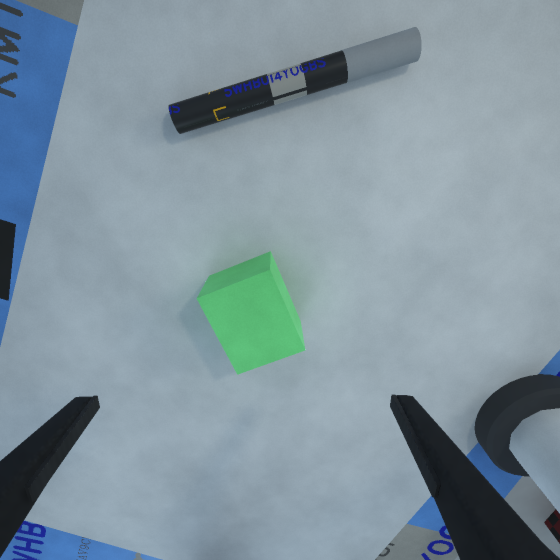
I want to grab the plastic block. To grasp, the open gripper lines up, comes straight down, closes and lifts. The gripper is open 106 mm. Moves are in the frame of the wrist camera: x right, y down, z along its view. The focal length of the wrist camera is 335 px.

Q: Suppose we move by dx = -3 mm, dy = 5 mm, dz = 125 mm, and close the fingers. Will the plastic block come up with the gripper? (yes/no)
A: no
